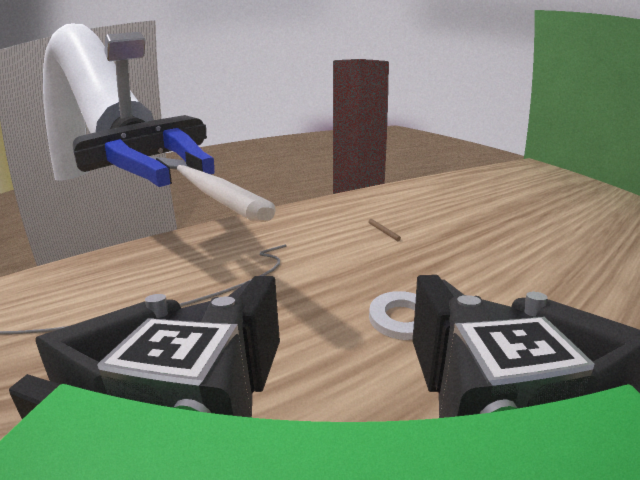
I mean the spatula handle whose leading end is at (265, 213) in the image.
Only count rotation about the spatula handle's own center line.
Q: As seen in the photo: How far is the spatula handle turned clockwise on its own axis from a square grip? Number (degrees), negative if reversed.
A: 18
